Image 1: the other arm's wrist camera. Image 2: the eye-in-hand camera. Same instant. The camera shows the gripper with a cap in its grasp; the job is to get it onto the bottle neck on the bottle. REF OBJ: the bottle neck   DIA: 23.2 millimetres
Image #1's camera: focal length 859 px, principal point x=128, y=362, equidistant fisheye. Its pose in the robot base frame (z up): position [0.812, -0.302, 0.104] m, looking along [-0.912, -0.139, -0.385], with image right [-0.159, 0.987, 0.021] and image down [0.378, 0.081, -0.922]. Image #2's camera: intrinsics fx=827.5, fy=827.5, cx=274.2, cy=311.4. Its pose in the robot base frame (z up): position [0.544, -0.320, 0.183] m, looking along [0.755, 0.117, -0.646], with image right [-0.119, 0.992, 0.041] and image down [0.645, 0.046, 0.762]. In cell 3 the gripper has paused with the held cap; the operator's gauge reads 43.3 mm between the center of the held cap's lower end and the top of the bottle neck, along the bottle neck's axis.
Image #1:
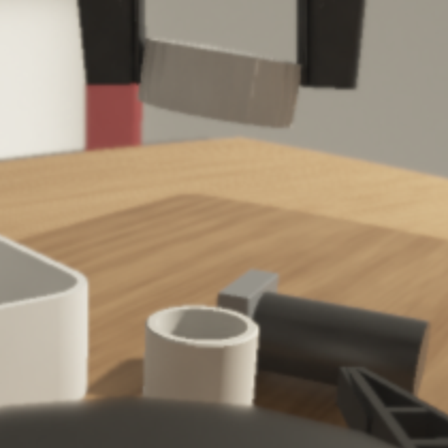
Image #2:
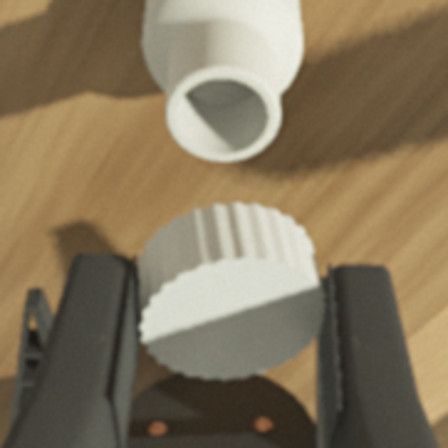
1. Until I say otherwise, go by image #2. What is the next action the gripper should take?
Swing the cap's rear end 7° left, pivoting on its leading end. Move the cap 1 mm farther from the camera. Then guide it straight on.
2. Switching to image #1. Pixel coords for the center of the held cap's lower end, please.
x=214, y=111
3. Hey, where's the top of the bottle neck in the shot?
x=201, y=323
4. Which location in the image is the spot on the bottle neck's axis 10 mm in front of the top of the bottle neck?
x=204, y=277
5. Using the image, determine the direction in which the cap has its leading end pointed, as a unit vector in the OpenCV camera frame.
[-0.15, 0.91, 0.39]
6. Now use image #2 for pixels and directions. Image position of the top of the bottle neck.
x=222, y=117
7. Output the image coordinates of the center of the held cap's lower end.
x=225, y=269
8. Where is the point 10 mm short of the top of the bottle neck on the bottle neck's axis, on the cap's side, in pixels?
x=222, y=148
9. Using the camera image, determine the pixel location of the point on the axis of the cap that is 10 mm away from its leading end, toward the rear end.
x=233, y=314
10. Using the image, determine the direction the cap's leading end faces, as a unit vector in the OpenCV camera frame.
[-0.16, -0.76, 0.63]
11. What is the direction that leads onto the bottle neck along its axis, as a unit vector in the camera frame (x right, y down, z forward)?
[-0.04, -0.76, 0.65]
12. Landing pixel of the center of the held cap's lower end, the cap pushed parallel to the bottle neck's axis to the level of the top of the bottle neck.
x=225, y=114
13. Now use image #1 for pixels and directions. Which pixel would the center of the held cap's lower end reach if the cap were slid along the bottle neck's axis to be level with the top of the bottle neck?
x=204, y=322
